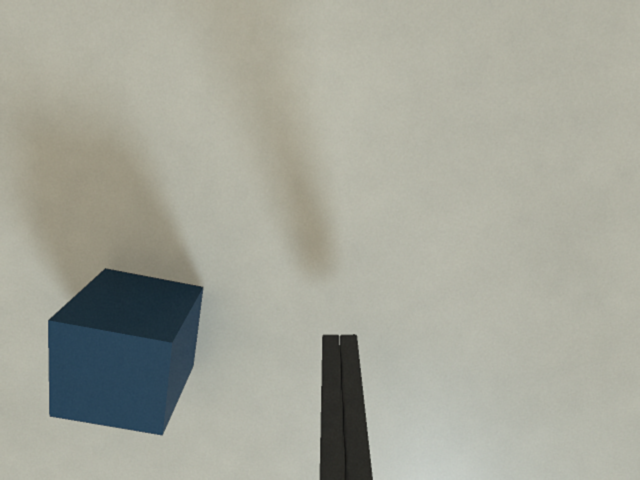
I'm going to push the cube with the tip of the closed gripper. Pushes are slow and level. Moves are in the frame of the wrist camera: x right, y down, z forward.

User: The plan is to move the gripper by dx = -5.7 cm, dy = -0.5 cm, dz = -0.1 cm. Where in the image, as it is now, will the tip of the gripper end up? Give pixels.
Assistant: (140, 334)

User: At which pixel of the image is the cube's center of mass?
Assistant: (132, 346)

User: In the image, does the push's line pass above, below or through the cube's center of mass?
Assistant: Above it

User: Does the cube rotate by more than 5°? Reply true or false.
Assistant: true
